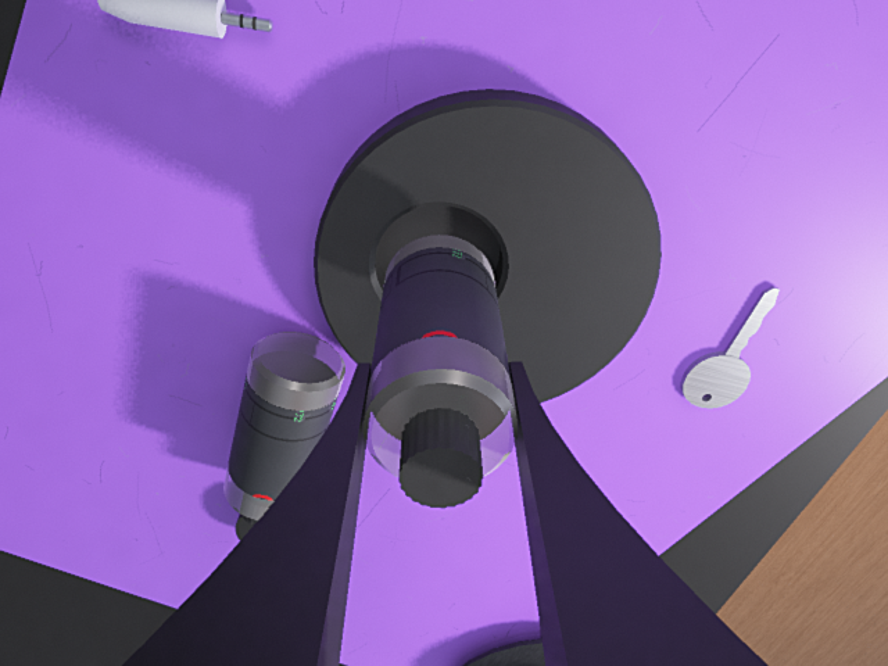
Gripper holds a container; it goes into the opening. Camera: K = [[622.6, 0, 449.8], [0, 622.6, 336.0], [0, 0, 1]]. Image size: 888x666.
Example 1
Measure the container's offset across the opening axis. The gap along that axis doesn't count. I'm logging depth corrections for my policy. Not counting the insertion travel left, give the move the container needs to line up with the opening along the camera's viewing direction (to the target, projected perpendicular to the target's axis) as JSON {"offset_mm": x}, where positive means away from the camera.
{"offset_mm": 1.7}

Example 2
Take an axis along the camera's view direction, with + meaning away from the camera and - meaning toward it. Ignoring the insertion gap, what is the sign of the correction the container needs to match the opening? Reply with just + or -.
+
